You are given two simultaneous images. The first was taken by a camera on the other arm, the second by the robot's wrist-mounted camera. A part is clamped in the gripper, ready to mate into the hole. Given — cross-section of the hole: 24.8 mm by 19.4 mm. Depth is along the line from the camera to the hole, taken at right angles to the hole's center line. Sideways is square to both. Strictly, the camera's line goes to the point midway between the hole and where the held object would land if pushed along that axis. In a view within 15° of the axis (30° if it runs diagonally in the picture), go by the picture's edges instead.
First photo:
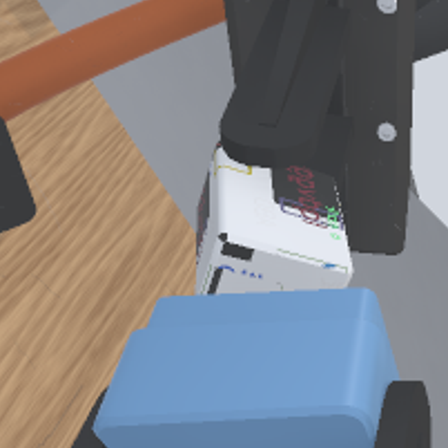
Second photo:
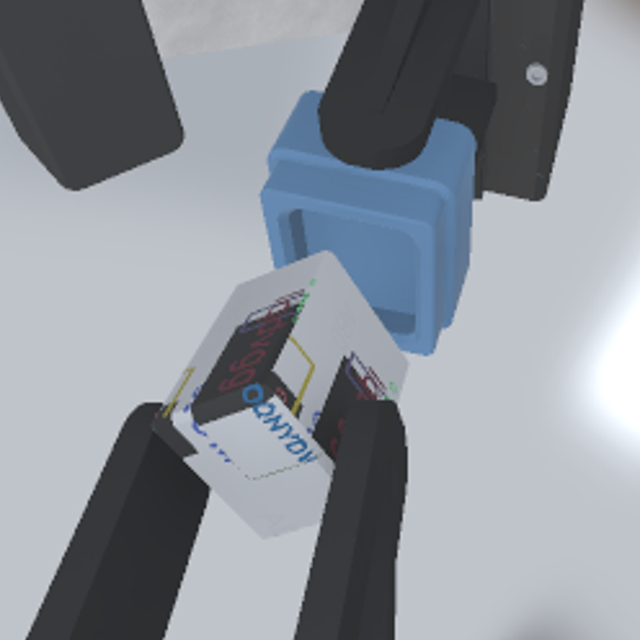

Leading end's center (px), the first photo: [276, 292]
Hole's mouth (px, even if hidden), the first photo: [290, 351]
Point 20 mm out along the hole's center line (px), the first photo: [309, 265]
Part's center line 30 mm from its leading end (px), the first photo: [267, 198]
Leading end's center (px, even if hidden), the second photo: [326, 324]
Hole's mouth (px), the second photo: [354, 281]
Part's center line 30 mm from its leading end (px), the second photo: [267, 460]
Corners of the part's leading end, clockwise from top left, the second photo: [243, 286], [329, 253], [404, 360], [324, 388]
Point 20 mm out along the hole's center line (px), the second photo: [316, 375]
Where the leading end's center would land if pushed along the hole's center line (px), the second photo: [353, 260]
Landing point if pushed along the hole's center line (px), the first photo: [260, 353]
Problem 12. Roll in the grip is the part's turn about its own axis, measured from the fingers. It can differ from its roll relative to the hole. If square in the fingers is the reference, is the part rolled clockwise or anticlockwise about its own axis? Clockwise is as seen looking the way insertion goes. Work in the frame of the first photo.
Anticlockwise
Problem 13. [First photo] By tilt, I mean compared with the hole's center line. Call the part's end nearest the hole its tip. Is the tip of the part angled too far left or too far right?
Too far right
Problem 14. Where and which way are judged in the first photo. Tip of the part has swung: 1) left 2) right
2
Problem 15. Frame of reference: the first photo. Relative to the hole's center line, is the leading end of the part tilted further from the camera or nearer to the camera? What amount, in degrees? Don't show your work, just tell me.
Nearer, 10 degrees
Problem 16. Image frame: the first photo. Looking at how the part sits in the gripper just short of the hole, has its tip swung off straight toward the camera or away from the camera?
Its tip has swung 10° toward the camera.
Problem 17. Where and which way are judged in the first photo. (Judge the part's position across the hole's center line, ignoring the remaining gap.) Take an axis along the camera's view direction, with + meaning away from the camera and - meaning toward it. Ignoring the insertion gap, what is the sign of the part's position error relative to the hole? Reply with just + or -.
+
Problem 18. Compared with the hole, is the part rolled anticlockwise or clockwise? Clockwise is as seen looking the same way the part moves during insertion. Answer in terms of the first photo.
Anticlockwise
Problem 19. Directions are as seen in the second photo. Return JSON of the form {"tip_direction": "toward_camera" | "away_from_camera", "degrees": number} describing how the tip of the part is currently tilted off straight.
{"tip_direction": "away_from_camera", "degrees": 15}
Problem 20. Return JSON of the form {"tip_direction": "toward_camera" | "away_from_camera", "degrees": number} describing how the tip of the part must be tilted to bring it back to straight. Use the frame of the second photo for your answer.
{"tip_direction": "toward_camera", "degrees": 15}
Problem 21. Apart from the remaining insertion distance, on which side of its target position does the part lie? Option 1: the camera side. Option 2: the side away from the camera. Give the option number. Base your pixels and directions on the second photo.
1
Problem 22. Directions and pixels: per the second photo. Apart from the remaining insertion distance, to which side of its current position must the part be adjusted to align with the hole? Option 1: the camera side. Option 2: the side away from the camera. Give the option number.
2
